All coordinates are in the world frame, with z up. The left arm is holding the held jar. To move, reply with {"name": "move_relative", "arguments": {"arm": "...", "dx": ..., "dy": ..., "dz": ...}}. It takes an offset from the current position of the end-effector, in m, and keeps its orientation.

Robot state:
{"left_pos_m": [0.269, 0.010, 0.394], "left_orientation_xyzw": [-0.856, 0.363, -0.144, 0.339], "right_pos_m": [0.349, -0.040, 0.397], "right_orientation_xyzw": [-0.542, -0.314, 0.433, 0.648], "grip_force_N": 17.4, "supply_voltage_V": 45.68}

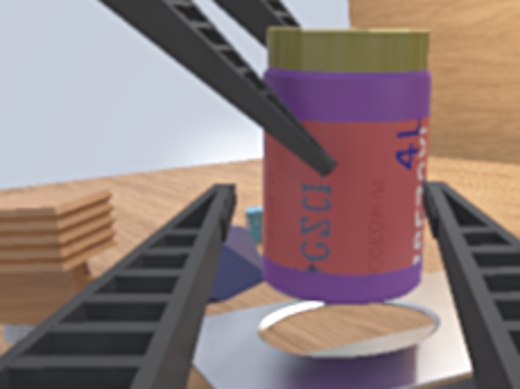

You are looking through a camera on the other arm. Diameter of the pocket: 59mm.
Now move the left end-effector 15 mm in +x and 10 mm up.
{"name": "move_relative", "arguments": {"arm": "left", "dx": 0.015, "dy": 0.000, "dz": 0.010}}
